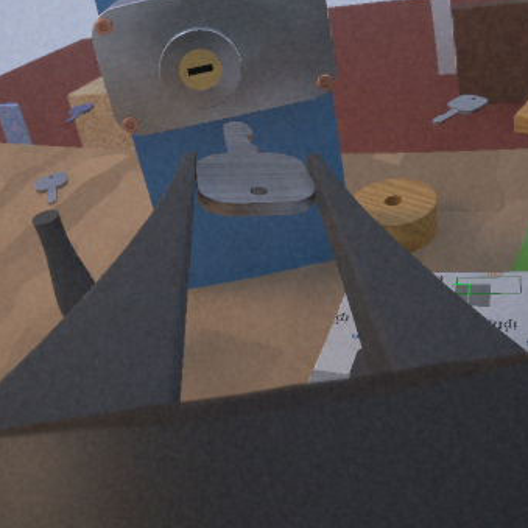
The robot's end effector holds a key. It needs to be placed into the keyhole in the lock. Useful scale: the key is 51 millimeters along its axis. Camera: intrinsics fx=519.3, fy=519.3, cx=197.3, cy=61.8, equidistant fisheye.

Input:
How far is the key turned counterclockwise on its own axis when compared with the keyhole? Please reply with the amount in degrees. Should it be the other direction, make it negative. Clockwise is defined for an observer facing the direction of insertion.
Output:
-13.6

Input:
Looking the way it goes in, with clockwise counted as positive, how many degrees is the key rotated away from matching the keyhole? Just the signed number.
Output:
+13.6

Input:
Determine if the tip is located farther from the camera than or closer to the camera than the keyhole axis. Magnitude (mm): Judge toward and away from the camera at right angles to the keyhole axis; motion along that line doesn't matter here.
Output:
farther, 12.4 mm

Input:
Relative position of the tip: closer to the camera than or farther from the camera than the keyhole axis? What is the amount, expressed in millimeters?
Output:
farther, 12.4 mm

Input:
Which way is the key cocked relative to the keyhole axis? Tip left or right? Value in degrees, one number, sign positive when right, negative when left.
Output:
-2.6

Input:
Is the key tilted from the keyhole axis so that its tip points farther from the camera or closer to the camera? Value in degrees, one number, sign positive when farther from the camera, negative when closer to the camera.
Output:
0.4

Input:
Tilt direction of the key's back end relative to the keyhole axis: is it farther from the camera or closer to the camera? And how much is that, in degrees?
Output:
closer, 0.4°
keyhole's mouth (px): [200, 69]
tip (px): [235, 124]
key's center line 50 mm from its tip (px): [261, 206]
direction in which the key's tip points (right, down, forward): [-0.04, -0.23, 0.97]
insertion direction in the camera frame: [0.01, -0.24, 0.97]
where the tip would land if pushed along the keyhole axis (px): [232, 102]
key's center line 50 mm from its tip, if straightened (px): [250, 209]
